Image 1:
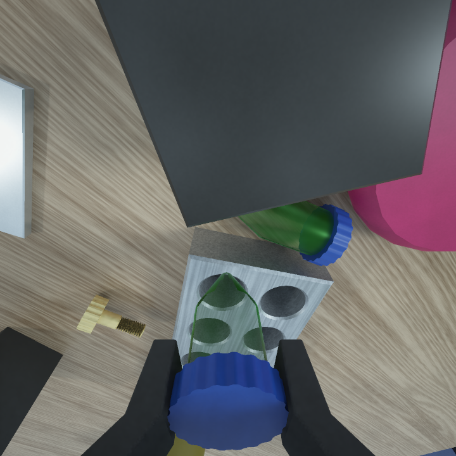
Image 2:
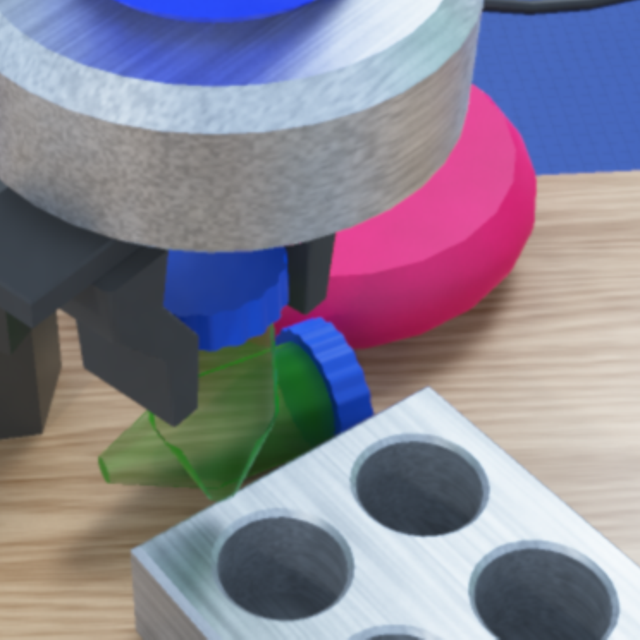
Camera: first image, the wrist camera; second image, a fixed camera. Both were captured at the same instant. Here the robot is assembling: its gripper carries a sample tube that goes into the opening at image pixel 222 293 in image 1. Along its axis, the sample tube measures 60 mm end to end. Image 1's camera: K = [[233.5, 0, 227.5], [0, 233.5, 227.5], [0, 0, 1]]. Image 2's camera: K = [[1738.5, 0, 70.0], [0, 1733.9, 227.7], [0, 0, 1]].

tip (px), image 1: (226, 277)
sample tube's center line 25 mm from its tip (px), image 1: (226, 317)
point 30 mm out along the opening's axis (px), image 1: (221, 344)
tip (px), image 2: (221, 490)
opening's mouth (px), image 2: (282, 563)
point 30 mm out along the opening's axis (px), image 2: (284, 463)
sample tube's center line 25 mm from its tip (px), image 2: (212, 400)
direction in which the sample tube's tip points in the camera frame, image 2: [0.12, 0.80, 0.59]
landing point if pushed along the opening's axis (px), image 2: (221, 511)
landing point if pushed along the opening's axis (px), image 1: (226, 268)
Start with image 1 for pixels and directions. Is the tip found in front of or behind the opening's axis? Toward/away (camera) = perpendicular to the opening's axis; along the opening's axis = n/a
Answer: in front
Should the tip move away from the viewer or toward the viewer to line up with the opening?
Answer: away
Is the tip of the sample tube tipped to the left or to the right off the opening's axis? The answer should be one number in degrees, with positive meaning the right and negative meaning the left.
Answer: -1
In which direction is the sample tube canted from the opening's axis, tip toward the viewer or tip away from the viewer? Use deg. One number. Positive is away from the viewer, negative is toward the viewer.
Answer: 5
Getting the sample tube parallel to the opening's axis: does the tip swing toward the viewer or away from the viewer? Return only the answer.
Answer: toward
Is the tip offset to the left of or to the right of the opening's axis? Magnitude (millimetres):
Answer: right, 2 mm
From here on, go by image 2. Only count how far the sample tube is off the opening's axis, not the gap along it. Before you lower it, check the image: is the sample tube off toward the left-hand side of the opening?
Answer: Yes
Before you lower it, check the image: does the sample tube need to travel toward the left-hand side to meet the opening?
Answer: No
